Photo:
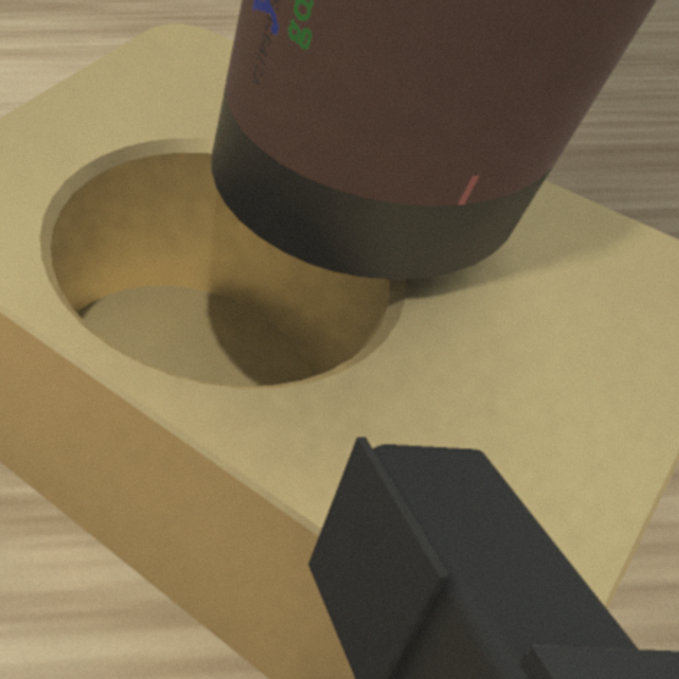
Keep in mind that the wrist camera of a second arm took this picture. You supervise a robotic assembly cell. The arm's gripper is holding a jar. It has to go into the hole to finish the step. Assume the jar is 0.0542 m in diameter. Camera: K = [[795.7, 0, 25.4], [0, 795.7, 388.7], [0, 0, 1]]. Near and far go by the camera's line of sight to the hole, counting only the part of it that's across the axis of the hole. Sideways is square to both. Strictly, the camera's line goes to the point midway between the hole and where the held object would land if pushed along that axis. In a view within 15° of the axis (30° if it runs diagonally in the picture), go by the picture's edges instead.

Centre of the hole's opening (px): [220, 245]
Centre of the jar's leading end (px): [357, 181]
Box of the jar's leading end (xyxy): [220, 102, 502, 278]
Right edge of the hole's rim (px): [392, 298]
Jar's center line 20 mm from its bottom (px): [395, 83]
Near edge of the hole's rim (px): [168, 363]
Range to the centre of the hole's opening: 14.7 cm
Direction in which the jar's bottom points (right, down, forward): [0.02, 0.60, 0.80]
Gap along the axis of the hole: 3.4 mm
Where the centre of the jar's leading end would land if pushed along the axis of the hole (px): [350, 196]
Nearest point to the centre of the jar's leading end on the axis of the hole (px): [224, 231]

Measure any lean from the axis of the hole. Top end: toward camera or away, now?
toward

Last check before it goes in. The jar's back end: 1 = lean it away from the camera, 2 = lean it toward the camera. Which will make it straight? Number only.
1

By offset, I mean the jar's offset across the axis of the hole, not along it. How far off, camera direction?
24.1 mm too far from the camera.

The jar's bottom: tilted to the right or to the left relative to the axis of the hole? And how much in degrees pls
2° right

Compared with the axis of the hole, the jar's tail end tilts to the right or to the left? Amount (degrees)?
2° left
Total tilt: 3°
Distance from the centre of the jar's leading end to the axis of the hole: 30.5 mm
